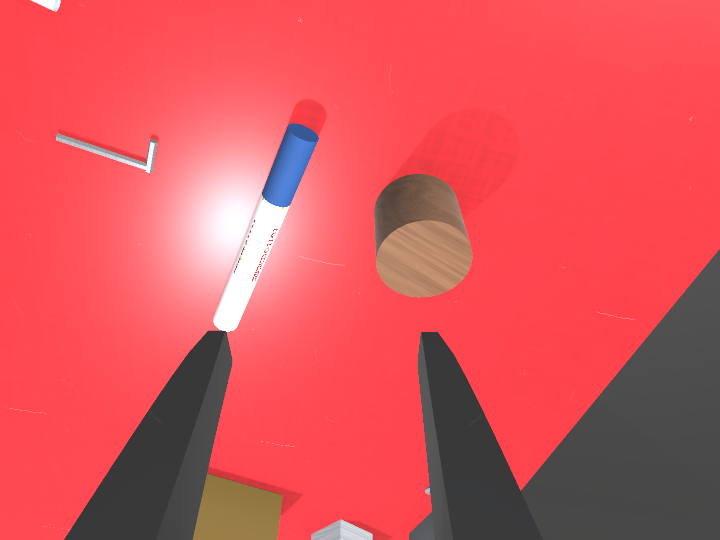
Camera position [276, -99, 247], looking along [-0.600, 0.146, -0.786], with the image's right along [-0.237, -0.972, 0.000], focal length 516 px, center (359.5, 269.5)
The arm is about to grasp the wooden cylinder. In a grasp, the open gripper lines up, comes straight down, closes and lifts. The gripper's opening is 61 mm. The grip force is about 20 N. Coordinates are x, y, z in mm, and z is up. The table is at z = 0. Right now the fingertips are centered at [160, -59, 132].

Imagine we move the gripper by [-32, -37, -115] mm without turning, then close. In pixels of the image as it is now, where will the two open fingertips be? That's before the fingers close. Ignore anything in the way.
[362, 214] and [478, 215]

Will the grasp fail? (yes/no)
no
